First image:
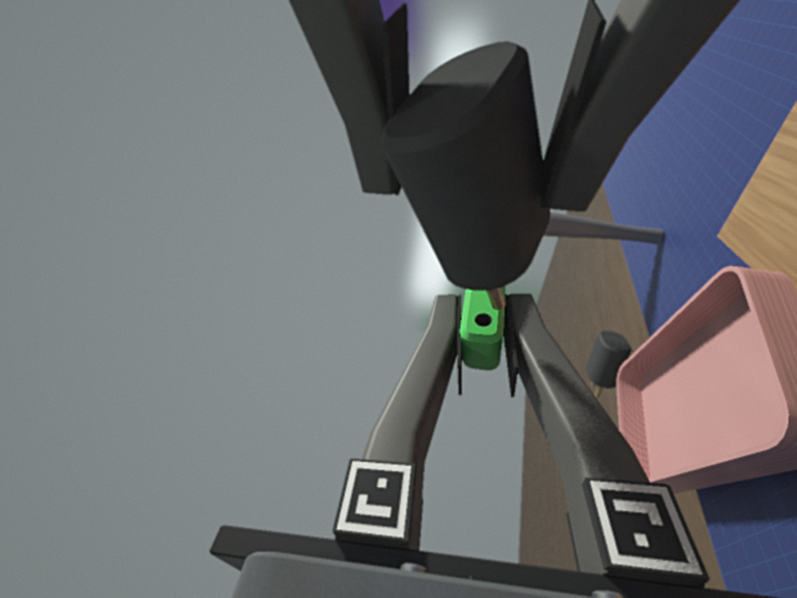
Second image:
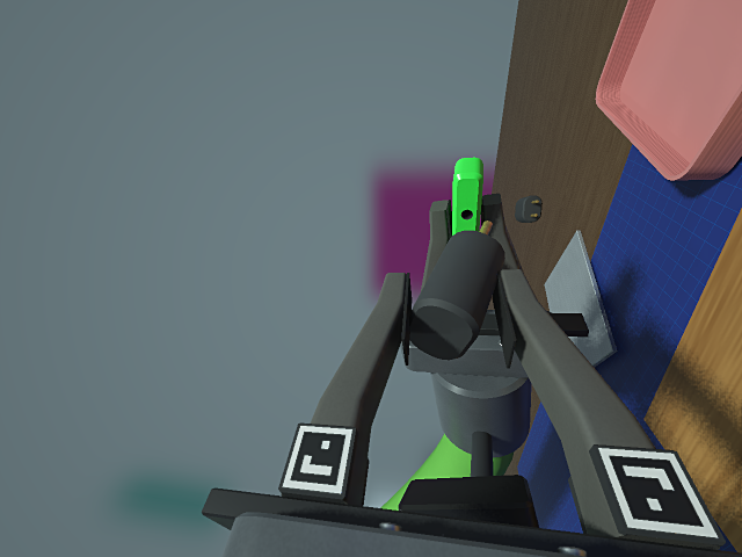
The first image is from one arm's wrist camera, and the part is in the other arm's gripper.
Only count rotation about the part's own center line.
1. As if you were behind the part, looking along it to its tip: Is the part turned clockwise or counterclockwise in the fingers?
clockwise
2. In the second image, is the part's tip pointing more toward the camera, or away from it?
away
